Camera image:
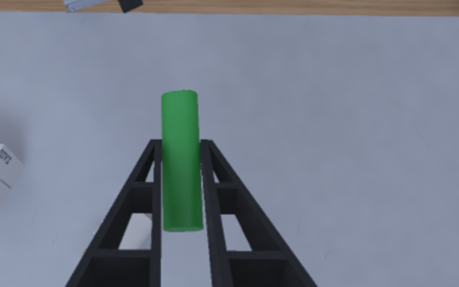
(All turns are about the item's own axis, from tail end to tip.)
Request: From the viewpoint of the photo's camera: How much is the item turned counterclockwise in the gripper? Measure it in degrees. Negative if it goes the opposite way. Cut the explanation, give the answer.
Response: +13

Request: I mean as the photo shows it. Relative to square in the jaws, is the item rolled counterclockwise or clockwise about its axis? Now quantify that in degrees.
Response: counterclockwise, 13°

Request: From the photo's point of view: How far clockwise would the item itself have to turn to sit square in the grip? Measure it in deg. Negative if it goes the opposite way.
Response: +13
